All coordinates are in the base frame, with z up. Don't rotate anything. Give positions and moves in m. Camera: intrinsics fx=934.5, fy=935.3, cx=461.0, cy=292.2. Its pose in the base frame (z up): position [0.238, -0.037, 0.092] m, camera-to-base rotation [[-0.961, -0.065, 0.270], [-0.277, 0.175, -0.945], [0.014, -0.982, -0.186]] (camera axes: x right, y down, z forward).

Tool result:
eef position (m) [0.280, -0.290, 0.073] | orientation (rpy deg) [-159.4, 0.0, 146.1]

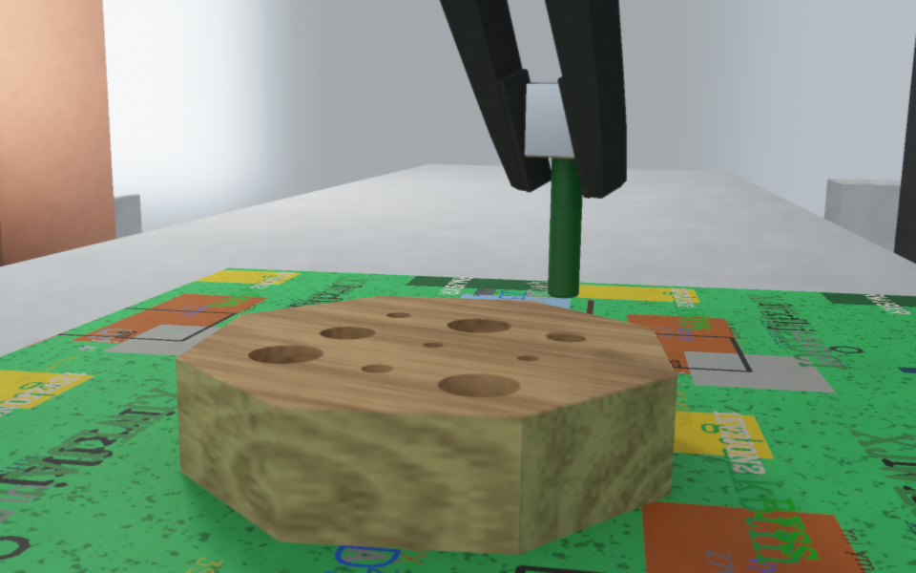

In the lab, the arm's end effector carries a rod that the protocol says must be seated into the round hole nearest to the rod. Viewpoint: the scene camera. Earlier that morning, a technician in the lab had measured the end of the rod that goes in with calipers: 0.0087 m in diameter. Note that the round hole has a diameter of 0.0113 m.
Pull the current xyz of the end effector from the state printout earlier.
[0.280, -0.290, 0.073]

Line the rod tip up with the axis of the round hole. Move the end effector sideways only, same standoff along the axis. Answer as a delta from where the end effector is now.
[-0.001, -0.001, 0.000]
